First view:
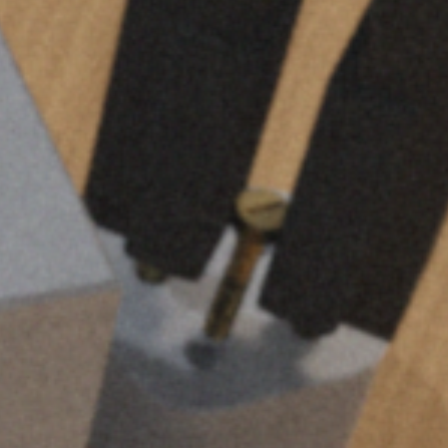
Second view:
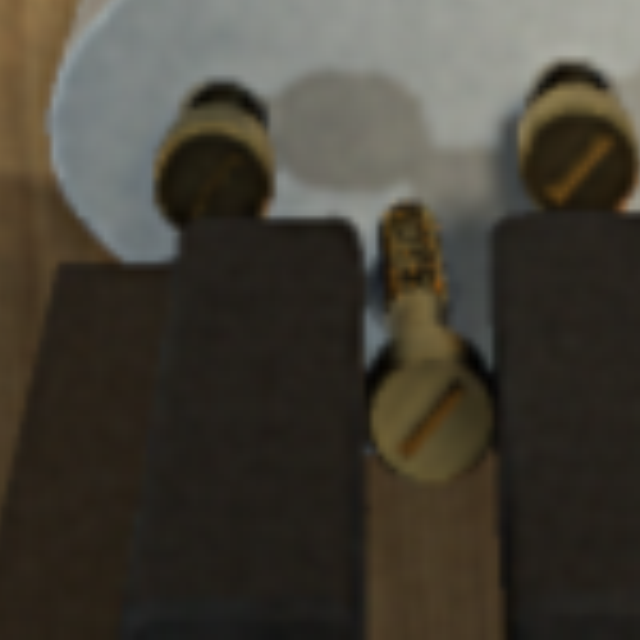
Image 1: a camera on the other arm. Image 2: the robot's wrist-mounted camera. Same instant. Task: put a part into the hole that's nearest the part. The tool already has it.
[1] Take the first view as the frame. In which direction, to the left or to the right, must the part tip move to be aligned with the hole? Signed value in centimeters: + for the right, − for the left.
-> -0.04

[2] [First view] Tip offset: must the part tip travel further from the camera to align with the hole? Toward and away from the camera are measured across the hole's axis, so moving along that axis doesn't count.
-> No

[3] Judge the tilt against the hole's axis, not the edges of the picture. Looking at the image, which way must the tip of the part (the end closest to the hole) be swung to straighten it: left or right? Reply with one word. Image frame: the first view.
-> right
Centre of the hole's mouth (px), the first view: (204, 352)
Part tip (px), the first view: (215, 331)
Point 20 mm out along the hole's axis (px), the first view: (244, 215)
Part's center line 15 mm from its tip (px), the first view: (254, 233)
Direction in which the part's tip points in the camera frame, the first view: [-0.10, 0.54, 0.83]
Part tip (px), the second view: (407, 229)
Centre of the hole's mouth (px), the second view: (409, 290)
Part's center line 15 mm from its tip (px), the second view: (426, 378)
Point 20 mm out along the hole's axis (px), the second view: (406, 507)
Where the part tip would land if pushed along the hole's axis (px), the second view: (407, 227)
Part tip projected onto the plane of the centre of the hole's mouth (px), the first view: (215, 332)
